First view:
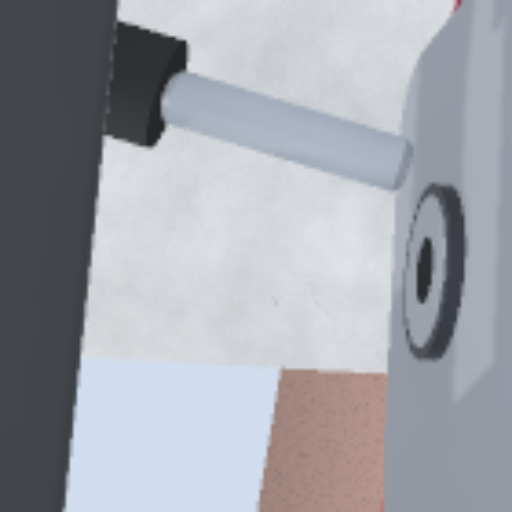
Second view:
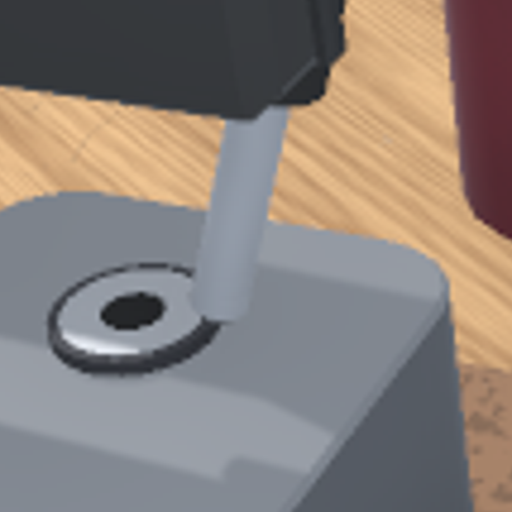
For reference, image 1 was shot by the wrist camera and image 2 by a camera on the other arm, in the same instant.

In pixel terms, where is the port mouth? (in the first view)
(425, 270)
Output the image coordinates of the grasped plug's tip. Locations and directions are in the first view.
(408, 167)
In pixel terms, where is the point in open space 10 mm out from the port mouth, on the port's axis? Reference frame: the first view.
(283, 259)
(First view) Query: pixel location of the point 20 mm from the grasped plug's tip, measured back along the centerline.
(140, 86)
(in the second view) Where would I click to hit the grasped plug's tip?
(216, 312)
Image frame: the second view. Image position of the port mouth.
(133, 311)
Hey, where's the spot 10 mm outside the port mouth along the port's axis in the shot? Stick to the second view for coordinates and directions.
(110, 189)
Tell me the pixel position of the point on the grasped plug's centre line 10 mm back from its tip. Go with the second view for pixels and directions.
(243, 185)
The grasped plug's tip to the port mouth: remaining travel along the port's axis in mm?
1.6 mm
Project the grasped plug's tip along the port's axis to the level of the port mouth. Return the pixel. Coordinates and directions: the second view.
(220, 332)
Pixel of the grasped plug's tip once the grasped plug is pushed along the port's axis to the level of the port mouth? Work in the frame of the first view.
(430, 170)
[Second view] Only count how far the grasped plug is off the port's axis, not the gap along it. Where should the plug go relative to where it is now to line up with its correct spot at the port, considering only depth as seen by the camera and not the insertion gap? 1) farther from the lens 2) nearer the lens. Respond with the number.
1
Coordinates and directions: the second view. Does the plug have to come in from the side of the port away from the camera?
No
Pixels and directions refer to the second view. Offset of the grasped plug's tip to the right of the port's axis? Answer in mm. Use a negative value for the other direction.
5.6
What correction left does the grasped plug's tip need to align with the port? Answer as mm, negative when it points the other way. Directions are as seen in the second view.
5.6
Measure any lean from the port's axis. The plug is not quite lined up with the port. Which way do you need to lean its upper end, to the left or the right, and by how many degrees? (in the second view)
To the left, 18°
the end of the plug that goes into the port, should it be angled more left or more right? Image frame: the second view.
right
